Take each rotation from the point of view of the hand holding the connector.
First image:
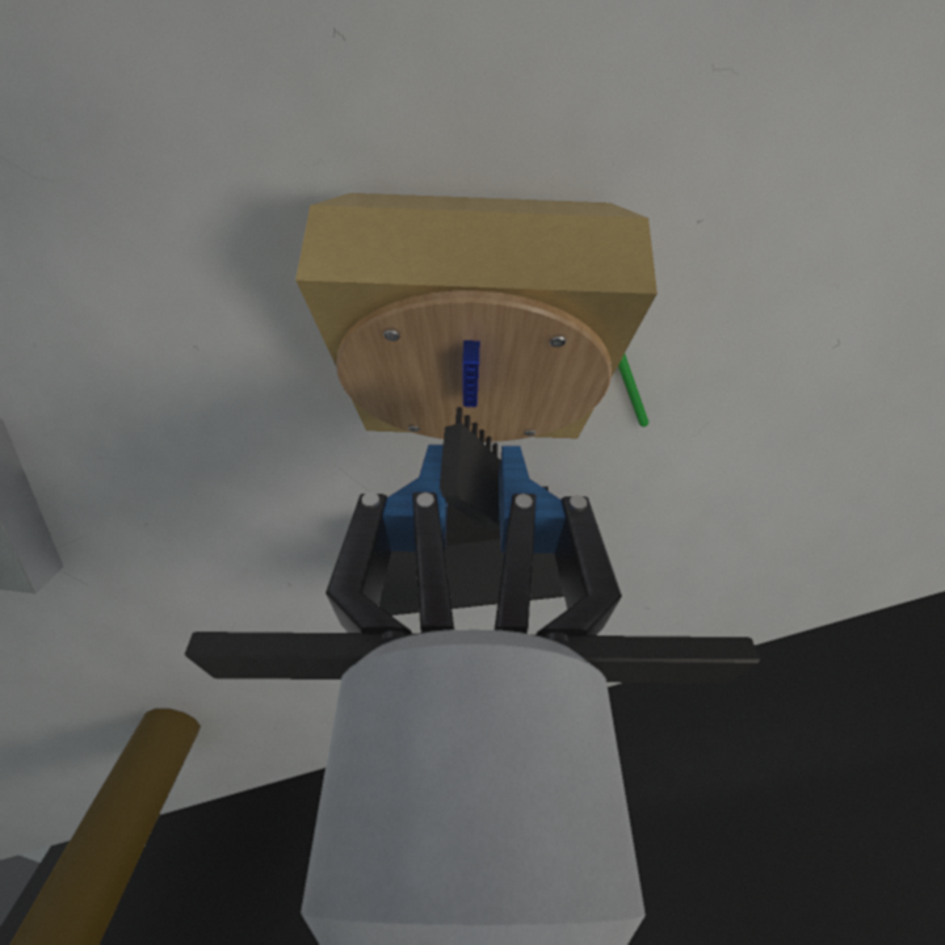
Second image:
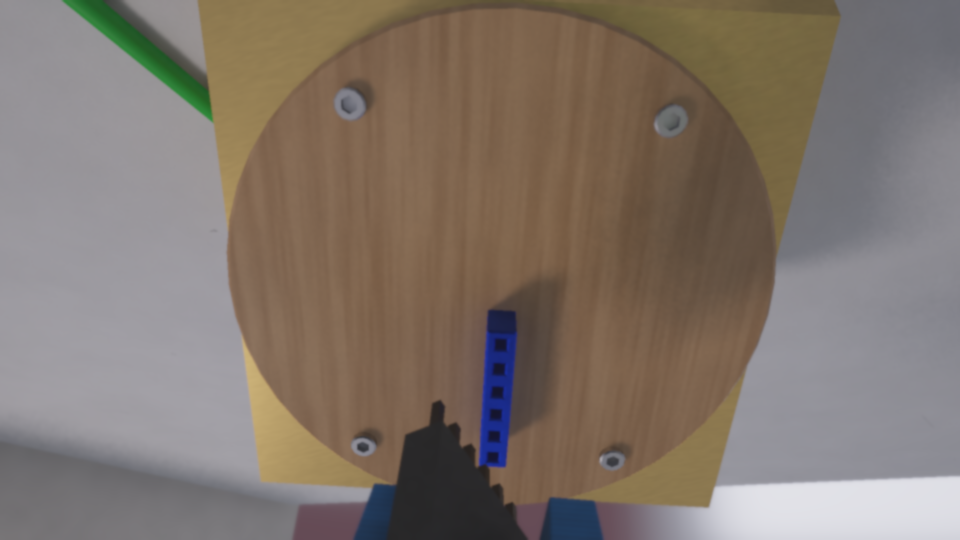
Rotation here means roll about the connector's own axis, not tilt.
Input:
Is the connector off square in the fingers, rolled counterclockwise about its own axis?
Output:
Yes

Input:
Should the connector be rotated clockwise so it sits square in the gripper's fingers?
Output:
Yes
